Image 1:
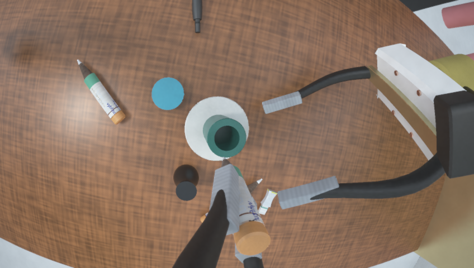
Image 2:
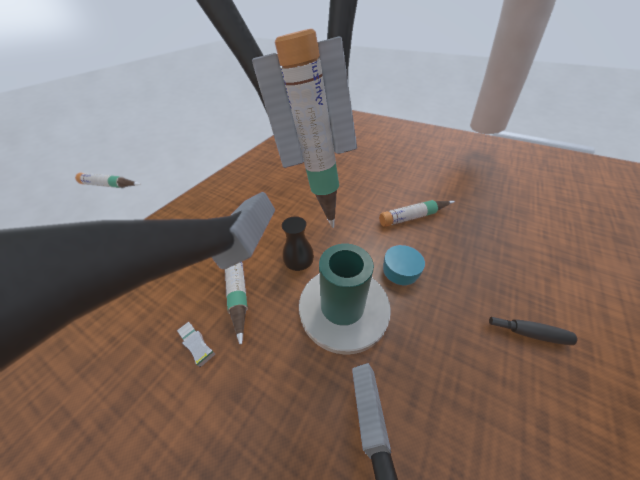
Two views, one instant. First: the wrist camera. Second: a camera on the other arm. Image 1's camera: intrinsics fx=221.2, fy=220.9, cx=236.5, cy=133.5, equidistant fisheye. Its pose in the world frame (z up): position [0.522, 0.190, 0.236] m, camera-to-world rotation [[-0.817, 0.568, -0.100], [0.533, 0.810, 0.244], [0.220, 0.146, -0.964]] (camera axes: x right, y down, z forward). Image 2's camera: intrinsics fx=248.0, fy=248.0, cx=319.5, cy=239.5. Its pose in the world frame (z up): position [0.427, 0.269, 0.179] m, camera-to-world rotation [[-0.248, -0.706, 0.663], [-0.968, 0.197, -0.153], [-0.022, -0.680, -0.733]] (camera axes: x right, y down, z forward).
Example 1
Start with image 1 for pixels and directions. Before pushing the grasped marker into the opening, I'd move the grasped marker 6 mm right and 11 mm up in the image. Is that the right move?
No. Swing the grasped marker's back end 10 degrees up in the image, pivoting on its leading end. Then make that move, and push it straight in.
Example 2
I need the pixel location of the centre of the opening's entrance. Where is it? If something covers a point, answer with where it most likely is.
(227, 138)
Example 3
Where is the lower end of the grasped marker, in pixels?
(223, 157)
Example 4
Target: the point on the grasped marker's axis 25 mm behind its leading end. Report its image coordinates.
(229, 174)
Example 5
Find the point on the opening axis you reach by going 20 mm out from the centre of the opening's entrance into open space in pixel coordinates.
(231, 142)
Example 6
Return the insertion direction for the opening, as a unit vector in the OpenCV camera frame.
[-0.22, -0.15, 0.96]
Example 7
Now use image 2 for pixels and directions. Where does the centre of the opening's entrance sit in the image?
(346, 263)
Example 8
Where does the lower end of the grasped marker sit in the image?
(332, 227)
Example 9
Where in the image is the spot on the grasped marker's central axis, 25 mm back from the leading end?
(325, 189)
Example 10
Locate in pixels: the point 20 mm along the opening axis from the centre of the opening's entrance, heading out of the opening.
(348, 241)
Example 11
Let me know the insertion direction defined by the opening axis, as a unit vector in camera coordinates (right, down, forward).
[0.02, 0.68, 0.73]
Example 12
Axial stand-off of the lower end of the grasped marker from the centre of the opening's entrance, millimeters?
22 mm
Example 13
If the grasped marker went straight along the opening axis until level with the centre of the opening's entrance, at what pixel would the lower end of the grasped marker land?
(332, 251)
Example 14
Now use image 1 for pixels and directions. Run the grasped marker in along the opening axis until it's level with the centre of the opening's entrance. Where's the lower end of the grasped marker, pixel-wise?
(219, 151)
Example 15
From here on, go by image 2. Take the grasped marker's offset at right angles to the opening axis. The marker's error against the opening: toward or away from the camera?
Away
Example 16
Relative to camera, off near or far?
Far
